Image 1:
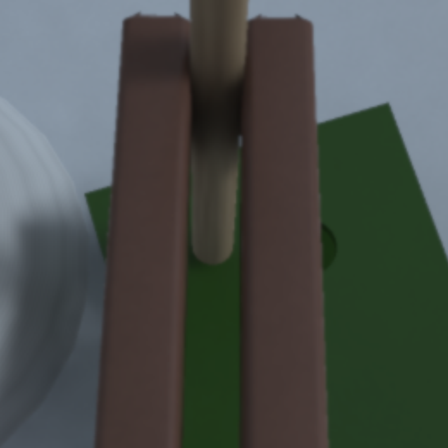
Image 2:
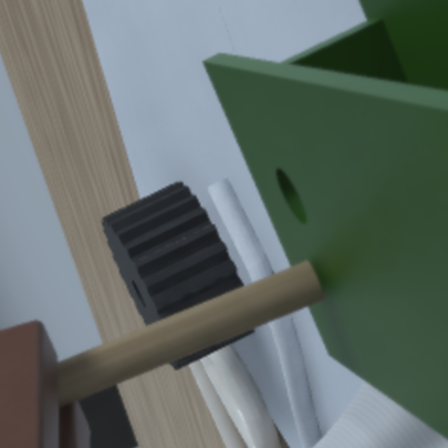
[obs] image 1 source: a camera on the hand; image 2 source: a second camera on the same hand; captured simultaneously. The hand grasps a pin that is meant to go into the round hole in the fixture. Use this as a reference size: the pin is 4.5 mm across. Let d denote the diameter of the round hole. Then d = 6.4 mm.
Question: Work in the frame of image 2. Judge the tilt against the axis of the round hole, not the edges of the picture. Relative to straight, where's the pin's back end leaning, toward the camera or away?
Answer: It's leaning away from the camera.
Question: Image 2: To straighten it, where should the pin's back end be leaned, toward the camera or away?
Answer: It should be leaned toward the camera.
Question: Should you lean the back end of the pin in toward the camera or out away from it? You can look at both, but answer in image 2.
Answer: toward
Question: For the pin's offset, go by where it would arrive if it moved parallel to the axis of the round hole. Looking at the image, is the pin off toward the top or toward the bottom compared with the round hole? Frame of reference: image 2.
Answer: It's off toward the bottom of the image.
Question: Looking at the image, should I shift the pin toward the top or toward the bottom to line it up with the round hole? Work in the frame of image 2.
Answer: Shift it toward the top of the image.
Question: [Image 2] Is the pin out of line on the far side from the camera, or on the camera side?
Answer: On the far side from the camera, 6.1 mm.
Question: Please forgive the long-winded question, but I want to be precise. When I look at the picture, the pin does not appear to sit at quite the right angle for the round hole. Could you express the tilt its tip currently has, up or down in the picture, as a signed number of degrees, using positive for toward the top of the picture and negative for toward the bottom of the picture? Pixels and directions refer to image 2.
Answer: -4°
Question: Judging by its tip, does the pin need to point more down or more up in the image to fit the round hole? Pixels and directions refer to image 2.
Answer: up
